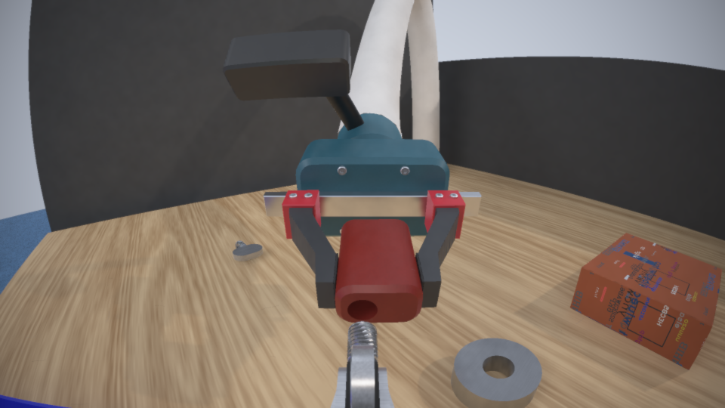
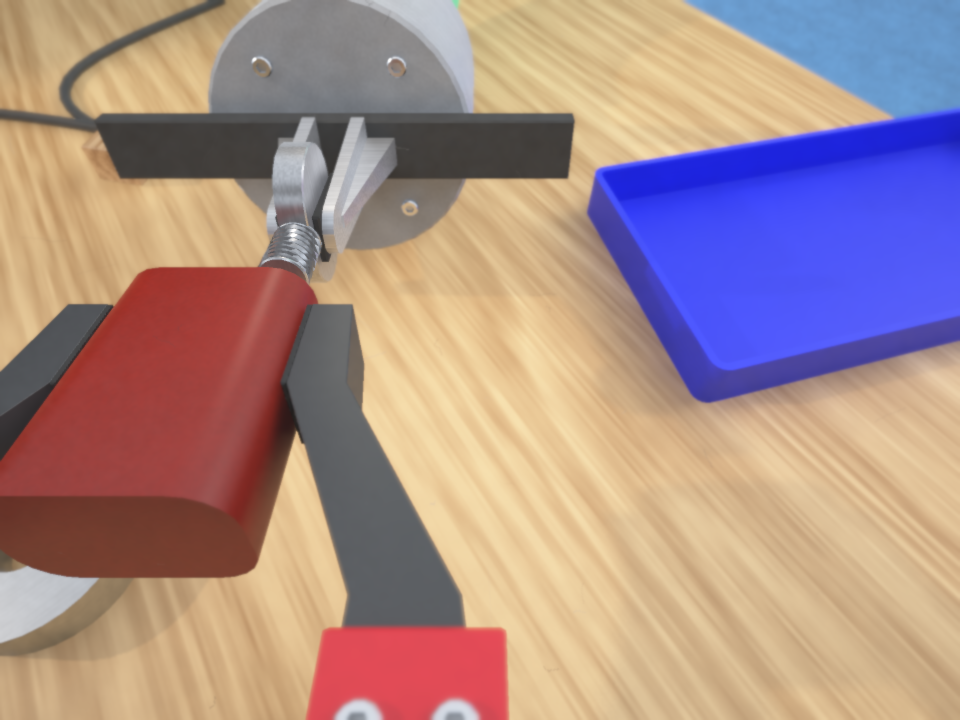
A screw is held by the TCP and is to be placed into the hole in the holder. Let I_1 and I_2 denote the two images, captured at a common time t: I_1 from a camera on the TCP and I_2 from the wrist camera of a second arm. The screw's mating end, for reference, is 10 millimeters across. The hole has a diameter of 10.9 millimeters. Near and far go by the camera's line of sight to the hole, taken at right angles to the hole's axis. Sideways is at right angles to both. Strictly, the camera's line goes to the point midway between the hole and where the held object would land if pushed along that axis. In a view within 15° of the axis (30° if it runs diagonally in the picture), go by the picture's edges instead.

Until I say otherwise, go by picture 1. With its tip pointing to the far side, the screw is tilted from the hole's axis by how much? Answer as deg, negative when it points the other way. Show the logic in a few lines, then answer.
If it were straight, the screw would be seen about 50° from end-on
It's seen about 50° from end-on
Its tail end leans 50 - 50 = 0°
Final answer: 0
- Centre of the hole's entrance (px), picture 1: (362, 310)
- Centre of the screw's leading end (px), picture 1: (362, 330)
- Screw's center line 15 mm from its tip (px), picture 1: (362, 366)
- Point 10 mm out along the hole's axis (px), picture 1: (362, 331)
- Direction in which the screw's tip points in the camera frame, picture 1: [0.00, -0.48, 0.88]
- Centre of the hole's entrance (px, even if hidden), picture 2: (269, 309)
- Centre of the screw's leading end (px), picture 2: (282, 279)
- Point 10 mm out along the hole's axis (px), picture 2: (283, 277)
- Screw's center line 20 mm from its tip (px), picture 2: (305, 224)
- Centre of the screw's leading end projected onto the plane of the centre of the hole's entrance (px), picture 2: (269, 309)
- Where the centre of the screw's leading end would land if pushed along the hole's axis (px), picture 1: (362, 310)
